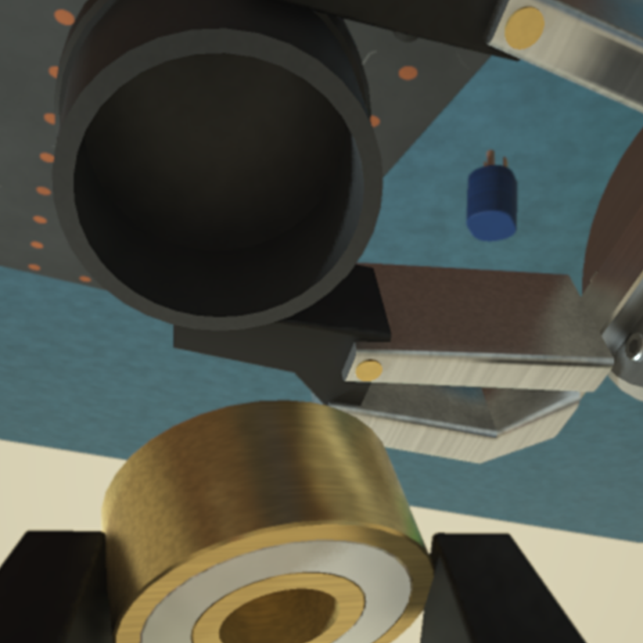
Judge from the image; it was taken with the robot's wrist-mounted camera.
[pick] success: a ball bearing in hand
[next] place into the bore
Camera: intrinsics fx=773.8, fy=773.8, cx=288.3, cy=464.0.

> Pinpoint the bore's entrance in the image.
[221, 203]
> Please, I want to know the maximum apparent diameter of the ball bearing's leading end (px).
293 px
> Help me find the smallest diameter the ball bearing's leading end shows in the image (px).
177 px
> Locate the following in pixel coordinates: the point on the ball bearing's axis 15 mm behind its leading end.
[276, 610]
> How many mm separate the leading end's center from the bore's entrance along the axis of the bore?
31.8 mm
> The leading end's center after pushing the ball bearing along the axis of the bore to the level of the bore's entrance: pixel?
[236, 337]
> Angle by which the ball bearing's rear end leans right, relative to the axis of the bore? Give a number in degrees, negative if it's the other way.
8
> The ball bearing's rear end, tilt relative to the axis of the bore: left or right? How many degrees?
right, 8°
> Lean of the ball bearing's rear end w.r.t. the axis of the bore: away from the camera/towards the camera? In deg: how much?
0°
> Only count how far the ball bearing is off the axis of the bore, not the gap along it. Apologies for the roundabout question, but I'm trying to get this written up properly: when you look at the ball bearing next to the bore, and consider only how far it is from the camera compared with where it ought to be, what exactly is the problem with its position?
It's too far from the camera
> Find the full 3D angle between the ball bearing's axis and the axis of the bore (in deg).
8°
